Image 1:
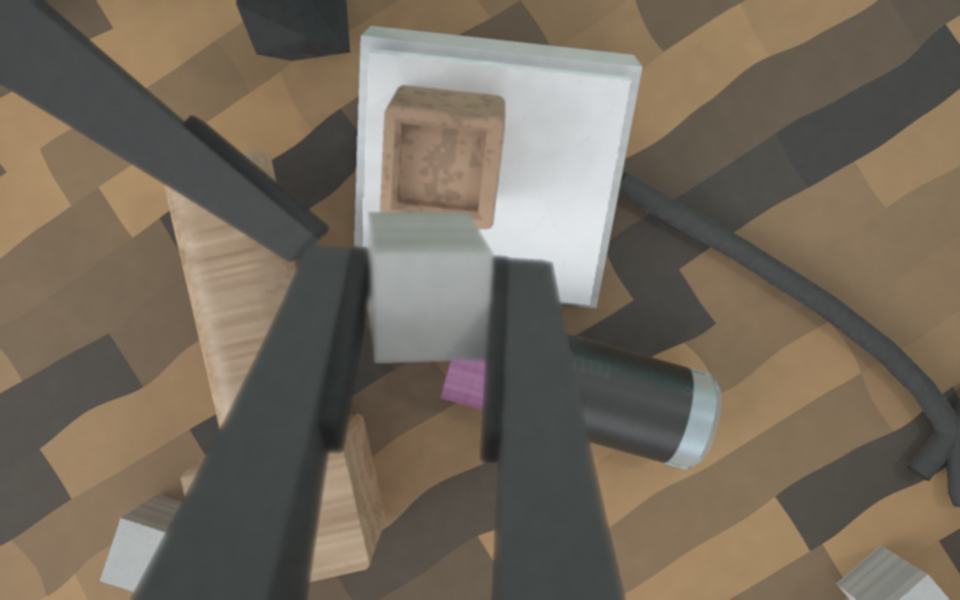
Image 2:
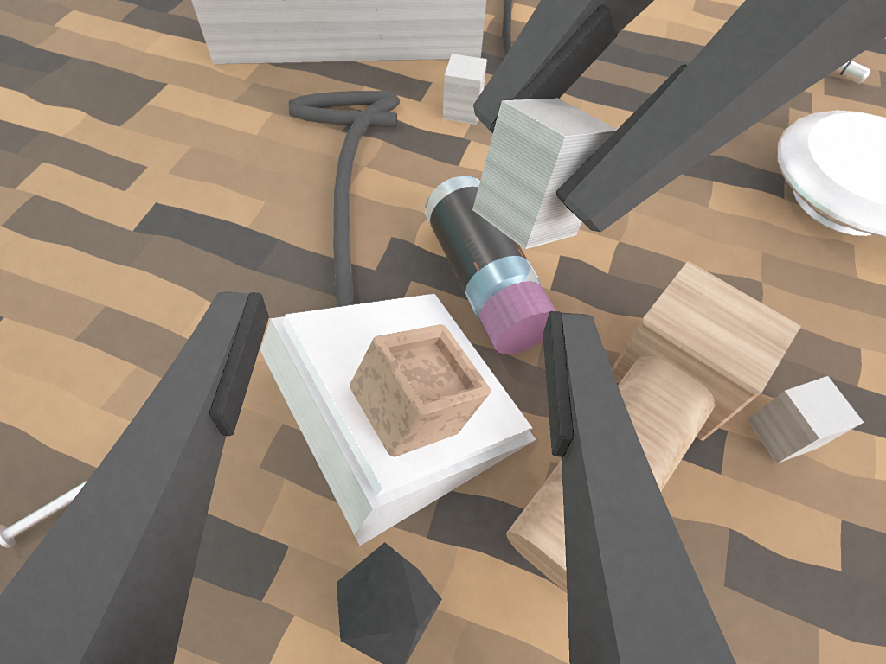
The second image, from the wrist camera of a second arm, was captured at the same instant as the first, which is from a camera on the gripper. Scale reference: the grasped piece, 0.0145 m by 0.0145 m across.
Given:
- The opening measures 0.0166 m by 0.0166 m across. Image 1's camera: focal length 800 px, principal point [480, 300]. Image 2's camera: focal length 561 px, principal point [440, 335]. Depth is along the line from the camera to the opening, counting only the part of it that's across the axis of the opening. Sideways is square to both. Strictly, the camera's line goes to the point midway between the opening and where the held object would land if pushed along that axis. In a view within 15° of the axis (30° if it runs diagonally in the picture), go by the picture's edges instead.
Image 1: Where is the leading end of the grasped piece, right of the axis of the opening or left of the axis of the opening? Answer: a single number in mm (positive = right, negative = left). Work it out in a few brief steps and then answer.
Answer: Leading end at [417, 259], opening at [440, 170]
Gap along the axis ≈ 43.7 mm
Pushed straight in, it lands at [440, 168]
Its miss has a component of 0.6 px left
Scale that way ≈ 5.08 px/mm
Offset = 0.6 / 5.08 = 0.1 mm
Final answer: -0.1
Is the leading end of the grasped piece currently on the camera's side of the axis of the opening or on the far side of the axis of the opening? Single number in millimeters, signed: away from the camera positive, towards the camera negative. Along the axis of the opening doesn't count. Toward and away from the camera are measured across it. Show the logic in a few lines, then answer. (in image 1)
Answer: Image 1: leading end at [417, 259], opening at [440, 170]
Image 2: leading end at [524, 222], opening at [433, 364]
Let g be the gap along the axis, d the offset away from image 1's camera, and s the offset to the right in image 1
s ≈ -0.1 mm
In image 1 it looks 13.5 mm out along the axis: 0.32 g + 0.95 d = 13.5
In image 2 it looks 32.1 mm out along the axis: 0.74 g + 0.51 d + 0.44 s = 32.1
Solving: g = 43.8 mm, d = -0.5 mm
Final answer: -0.5
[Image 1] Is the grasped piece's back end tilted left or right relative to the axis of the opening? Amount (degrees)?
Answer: 9° right
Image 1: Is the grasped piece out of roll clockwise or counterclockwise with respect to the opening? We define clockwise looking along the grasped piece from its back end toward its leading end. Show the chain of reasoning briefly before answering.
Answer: Across its leading end, its midline runs from [368, 259] to [466, 259]
Matched to the opening, that would run from [368, 257] to [465, 261]
So it's rolled about 3° counterclockwise
Final answer: counterclockwise
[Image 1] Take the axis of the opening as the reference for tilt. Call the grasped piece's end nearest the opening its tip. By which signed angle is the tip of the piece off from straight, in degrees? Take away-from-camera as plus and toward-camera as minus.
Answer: +9°
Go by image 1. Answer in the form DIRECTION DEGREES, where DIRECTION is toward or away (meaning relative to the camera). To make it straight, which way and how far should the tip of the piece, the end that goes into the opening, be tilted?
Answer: toward 9
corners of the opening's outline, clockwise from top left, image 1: [400, 124], [486, 133], [477, 214], [396, 205]
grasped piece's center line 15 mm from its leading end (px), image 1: [428, 293]
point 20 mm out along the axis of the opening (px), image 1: [431, 206]
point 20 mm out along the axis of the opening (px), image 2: [470, 307]
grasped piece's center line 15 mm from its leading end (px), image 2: [550, 147]
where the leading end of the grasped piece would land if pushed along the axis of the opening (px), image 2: [432, 365]
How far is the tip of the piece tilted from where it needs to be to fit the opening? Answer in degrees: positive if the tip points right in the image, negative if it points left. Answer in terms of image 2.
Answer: +13°
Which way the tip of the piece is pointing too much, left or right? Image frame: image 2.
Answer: It points too much to the right.
